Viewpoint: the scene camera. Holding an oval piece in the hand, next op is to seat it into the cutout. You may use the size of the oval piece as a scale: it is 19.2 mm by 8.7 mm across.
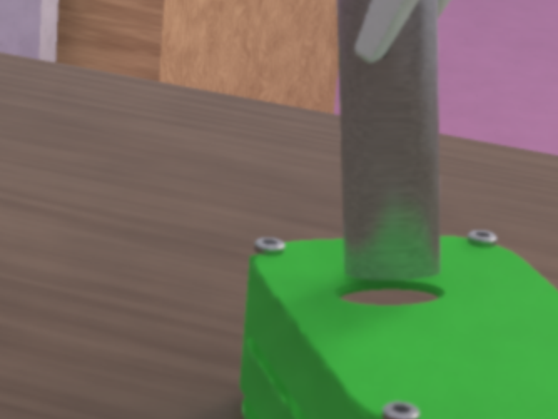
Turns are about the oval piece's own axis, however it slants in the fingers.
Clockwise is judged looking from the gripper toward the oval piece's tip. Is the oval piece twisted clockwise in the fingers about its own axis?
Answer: No
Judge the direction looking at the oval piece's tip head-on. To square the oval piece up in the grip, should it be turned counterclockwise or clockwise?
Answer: Counterclockwise
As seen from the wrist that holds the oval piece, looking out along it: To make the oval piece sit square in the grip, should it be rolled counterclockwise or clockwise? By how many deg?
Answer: Clockwise, 25.8°
